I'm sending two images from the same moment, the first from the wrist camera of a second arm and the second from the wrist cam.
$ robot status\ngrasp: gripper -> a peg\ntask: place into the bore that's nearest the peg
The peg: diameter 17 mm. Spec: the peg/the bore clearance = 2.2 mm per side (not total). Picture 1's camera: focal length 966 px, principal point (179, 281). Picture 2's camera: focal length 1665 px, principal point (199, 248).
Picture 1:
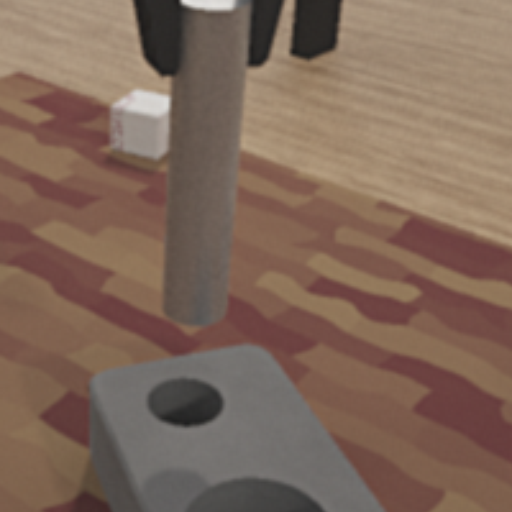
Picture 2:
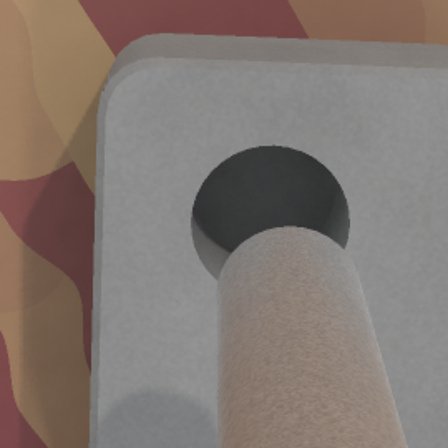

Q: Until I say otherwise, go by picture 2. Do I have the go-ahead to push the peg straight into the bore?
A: Yes. It's lined up and straight, so push it straight in.
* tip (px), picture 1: (194, 307)
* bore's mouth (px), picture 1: (185, 401)
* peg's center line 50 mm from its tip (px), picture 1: (205, 131)
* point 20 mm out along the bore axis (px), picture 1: (188, 343)
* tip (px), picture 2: (288, 296)
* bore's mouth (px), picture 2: (270, 223)
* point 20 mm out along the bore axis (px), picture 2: (277, 262)
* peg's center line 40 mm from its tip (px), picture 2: (307, 429)
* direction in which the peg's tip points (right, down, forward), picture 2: [0.01, -0.28, 0.96]
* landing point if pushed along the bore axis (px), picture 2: (276, 230)
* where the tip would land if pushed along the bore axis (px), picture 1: (189, 403)

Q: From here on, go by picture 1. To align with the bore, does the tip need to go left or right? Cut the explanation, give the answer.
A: left

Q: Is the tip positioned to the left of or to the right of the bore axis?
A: right

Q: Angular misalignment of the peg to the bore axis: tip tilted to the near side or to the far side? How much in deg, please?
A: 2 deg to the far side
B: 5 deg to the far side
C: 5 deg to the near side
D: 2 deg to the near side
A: A

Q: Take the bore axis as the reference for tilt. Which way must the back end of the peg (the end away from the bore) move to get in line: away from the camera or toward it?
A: Away from the camera
